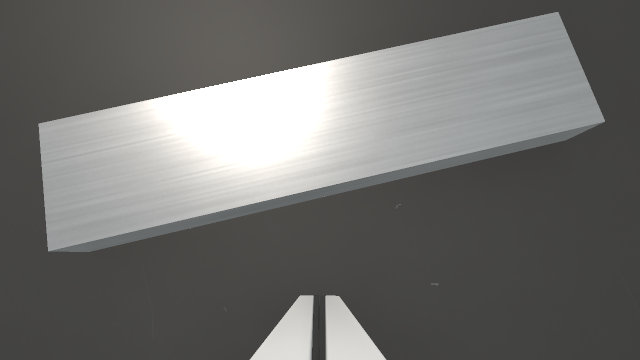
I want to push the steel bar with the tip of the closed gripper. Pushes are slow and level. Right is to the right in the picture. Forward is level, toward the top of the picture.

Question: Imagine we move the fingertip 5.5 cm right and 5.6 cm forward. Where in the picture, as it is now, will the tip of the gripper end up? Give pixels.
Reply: (483, 122)

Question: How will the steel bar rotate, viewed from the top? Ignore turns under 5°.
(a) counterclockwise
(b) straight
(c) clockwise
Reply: a
